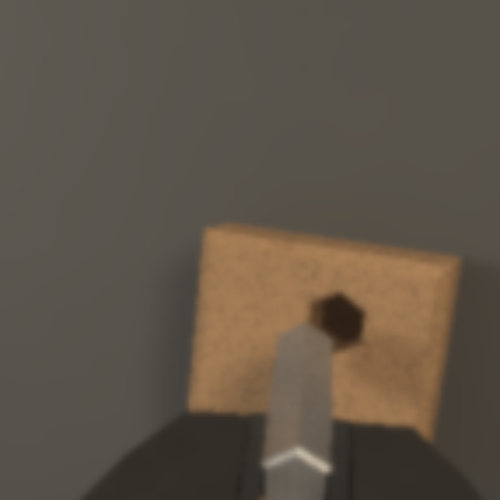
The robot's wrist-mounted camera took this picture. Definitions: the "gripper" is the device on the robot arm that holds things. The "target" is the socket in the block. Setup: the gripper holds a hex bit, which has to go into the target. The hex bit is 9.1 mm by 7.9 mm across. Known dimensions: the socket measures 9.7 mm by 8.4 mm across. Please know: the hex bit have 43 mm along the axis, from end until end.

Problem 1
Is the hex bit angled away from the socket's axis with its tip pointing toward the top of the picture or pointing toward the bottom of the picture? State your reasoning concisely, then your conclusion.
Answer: Tip at [303, 350]
30 mm back along its center line: [298, 436]
If it were straight, that would be at [249, 393]
The difference has a component of 42.6 px toward the bottom of the picture
At about 7.83 px/mm, that's 42.6 / 7.83 = 5.4 mm
Its tail end leans asin(5.4 / 30) = 10° that way, so its tip points toward the top of the picture
Answer: Up
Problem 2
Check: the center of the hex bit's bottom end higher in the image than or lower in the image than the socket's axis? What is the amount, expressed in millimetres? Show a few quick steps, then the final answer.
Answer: Tip at [303, 350], socket at [335, 325]
Gap along the axis ≈ 7.4 mm
Pushed straight in, it lands at [314, 341]
Its miss has a component of 17.2 px toward the bottom of the picture
Scale that way ≈ 6.5 px/mm
Offset = 17.2 / 6.5 = 2.6 mm
Answer: Lower, 2.6 mm
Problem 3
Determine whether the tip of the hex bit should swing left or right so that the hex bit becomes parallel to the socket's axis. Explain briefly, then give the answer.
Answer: Tip at [303, 350]
30 mm back along its center line: [298, 436]
If it were straight, that would be at [249, 393]
The difference has a component of 46.4 px right
At about 7.8 px/mm, that's 46.4 / 7.8 = 5.9 mm
Its tail end leans asin(5.9 / 30) = 11° that way, so its tip points left
Answer: Right
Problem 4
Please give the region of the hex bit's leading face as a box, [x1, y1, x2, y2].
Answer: [280, 326, 327, 373]
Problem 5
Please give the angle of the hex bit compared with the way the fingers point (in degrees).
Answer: 5°
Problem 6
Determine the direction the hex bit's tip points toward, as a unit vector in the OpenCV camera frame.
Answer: [0.02, -0.46, 0.89]
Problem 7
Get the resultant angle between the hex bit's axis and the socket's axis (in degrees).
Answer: 16°
